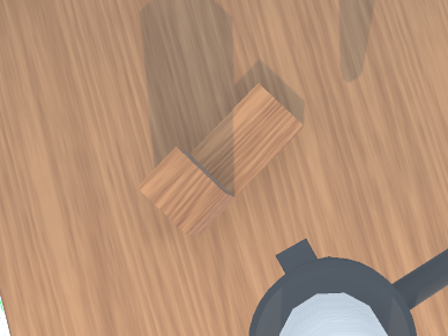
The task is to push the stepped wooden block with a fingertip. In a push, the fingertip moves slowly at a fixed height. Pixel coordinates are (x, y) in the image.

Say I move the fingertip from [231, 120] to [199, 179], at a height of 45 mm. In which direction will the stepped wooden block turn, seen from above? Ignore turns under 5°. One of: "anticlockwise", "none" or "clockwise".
none
